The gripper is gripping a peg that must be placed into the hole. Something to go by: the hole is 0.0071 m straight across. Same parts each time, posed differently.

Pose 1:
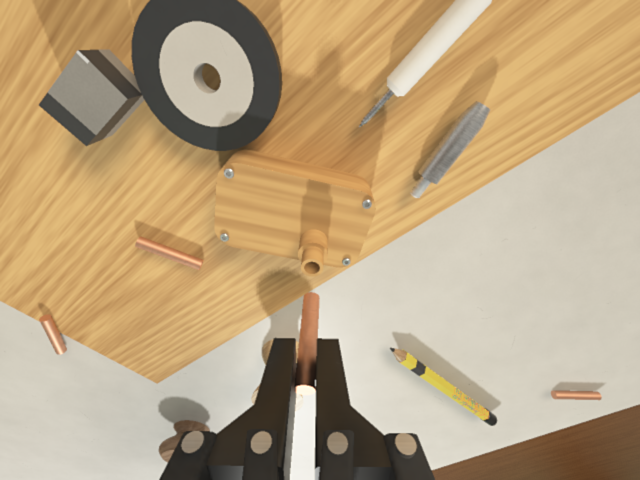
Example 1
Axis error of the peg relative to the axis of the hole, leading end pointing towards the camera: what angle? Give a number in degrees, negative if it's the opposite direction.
7

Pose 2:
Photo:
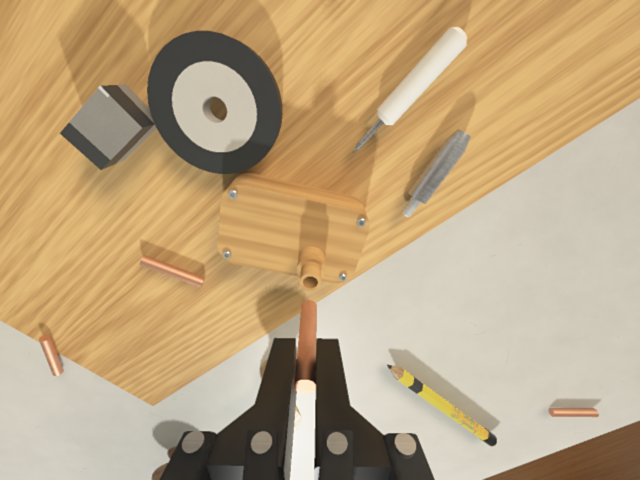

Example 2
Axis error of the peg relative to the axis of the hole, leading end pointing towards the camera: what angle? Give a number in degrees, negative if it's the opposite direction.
0

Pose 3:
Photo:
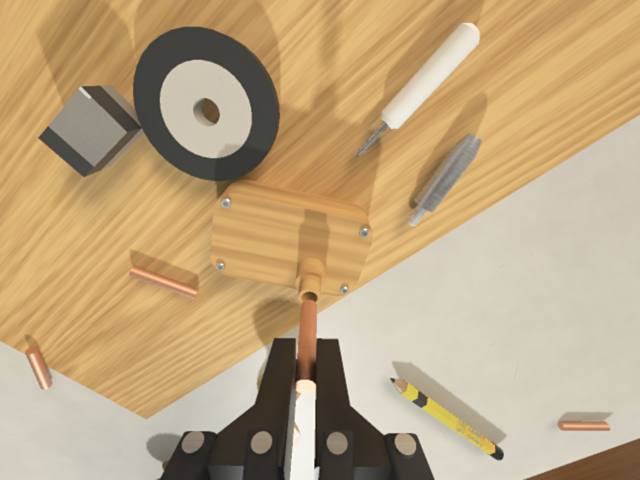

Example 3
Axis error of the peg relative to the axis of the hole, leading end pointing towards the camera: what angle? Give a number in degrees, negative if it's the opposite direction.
0

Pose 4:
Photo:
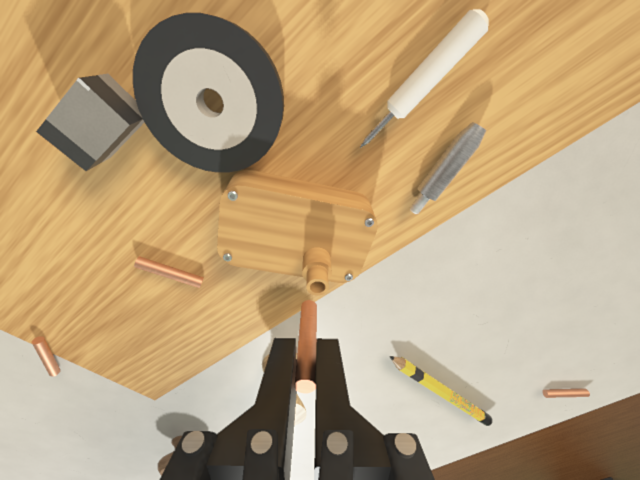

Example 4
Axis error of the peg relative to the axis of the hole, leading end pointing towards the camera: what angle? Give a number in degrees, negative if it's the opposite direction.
-4

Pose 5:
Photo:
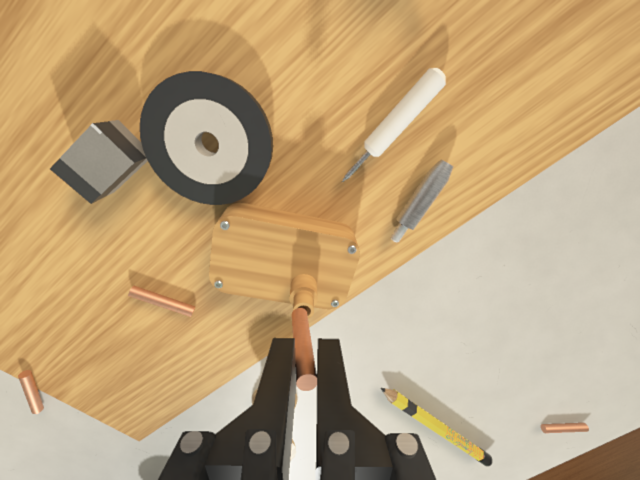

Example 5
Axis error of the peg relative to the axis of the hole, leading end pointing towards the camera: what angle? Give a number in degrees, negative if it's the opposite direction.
-6

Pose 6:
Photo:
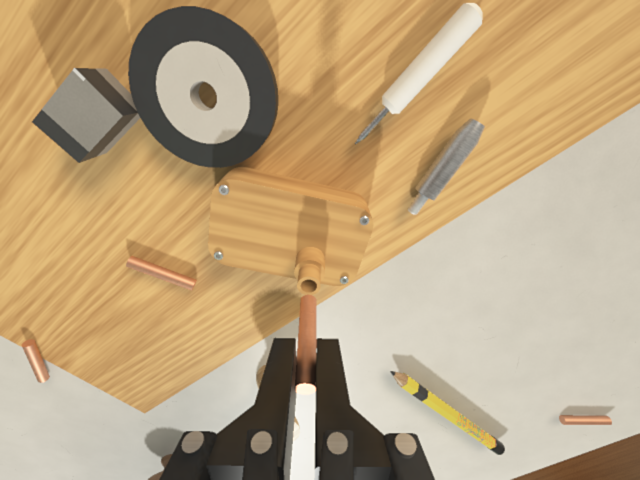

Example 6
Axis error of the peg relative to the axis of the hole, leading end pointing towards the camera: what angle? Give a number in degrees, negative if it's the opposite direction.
7

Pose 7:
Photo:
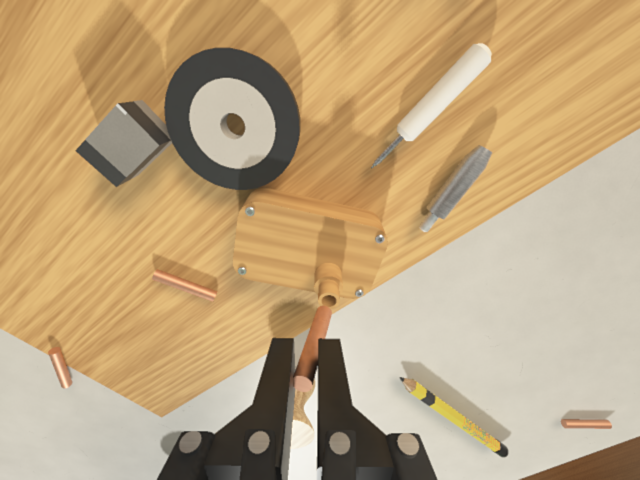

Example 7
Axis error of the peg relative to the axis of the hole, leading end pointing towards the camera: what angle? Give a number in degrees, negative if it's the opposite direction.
-6

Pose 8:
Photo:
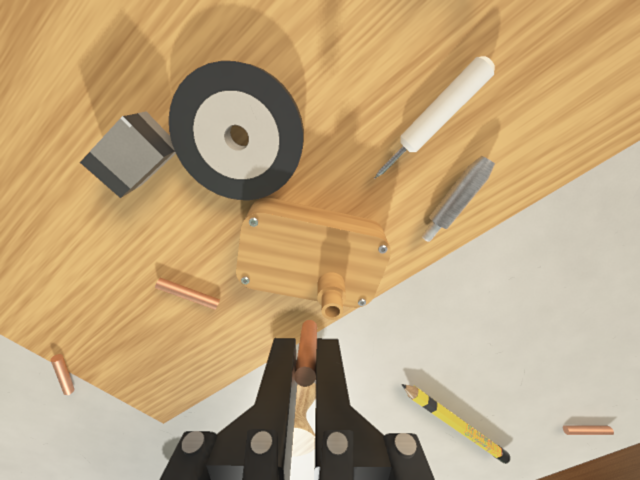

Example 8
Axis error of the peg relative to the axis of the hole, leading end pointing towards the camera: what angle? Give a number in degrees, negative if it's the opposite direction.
-22
